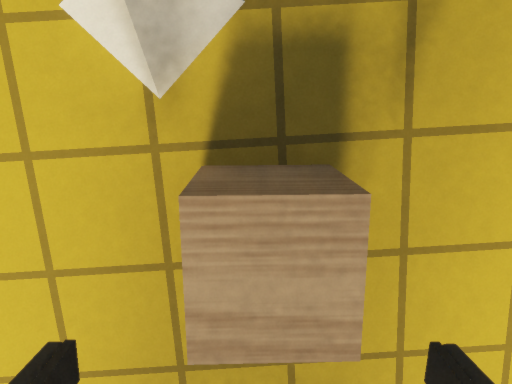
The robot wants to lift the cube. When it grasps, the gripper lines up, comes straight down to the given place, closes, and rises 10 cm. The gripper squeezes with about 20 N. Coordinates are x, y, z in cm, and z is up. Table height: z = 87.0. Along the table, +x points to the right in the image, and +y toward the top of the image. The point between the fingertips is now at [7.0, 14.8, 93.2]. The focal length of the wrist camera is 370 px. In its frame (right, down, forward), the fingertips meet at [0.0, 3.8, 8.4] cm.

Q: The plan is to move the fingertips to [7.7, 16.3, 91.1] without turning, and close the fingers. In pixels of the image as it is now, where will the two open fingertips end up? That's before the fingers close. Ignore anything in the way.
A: [135, 262] and [422, 265]

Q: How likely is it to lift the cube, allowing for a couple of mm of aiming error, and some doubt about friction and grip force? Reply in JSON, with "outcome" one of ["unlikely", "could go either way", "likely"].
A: {"outcome": "likely"}

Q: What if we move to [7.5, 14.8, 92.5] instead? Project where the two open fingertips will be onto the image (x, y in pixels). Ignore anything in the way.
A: [114, 340] and [435, 342]

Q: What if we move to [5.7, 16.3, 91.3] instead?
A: [58, 265] and [353, 268]

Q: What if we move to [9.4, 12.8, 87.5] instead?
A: [213, 307] and [414, 309]
